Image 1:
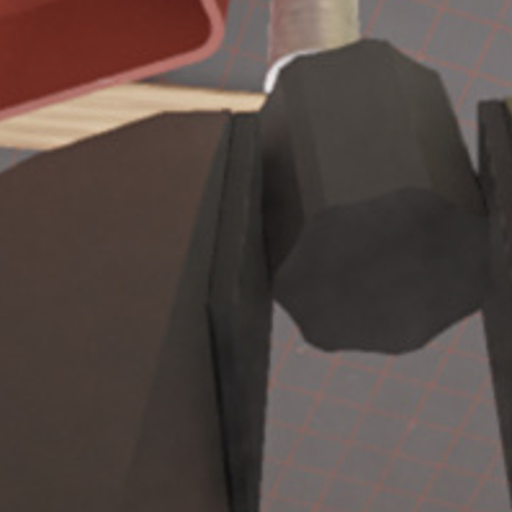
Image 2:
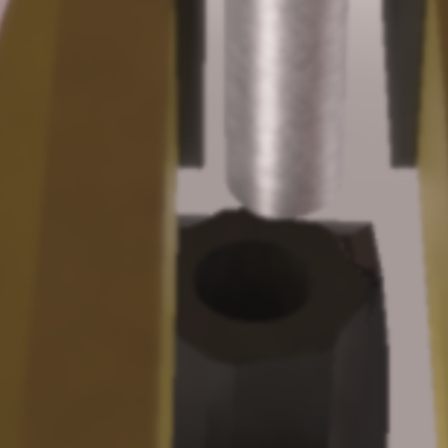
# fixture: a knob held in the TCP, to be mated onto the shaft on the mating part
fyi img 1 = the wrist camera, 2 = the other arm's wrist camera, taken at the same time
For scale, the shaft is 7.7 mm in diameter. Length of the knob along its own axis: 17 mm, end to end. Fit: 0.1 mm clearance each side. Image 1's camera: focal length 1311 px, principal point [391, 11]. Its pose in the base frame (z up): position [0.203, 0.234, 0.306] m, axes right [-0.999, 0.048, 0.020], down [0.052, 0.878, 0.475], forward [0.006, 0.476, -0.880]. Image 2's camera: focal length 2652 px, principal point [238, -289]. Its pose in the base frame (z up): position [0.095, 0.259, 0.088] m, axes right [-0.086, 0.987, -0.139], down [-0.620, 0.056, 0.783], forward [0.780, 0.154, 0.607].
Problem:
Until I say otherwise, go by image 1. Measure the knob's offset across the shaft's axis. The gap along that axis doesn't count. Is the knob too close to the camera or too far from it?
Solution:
Too close
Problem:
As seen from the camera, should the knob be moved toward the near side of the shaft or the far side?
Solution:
far
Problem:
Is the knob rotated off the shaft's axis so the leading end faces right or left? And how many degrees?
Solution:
Left, 7 degrees
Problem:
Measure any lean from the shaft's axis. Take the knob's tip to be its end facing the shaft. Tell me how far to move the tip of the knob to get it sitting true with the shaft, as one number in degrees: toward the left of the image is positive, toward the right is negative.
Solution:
-7°
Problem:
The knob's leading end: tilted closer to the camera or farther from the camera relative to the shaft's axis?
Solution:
Farther
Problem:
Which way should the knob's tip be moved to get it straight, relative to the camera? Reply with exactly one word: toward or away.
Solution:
toward
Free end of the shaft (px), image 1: [313, 87]
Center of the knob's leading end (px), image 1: [350, 119]
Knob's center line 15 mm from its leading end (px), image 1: [383, 256]
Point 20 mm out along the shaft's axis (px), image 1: [311, 272]
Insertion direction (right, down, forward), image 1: [-0.04, -0.59, 0.80]
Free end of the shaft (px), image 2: [283, 173]
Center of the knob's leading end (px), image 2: [253, 280]
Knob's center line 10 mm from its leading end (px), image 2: [248, 393]
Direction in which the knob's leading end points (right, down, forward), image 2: [0.03, -0.87, -0.50]
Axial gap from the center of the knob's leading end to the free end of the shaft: 6.8 mm
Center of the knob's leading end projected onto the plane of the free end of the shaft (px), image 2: [253, 211]
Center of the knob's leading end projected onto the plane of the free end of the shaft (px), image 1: [348, 63]
